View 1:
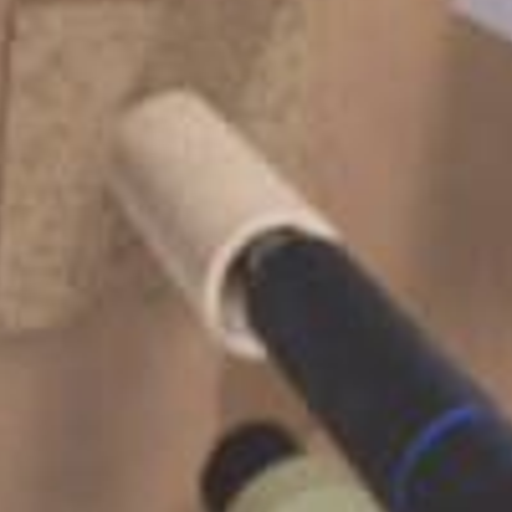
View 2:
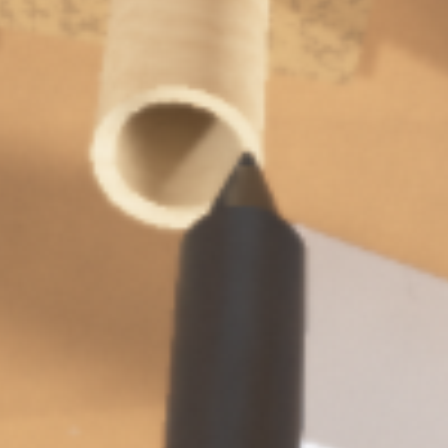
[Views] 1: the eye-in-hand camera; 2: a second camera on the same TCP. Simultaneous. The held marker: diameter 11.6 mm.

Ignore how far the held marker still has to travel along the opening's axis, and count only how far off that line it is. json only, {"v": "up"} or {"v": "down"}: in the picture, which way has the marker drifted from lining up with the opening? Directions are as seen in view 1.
{"v": "up"}
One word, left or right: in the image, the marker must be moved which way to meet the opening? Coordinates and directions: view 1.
right
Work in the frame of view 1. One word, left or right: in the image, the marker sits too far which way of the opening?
left
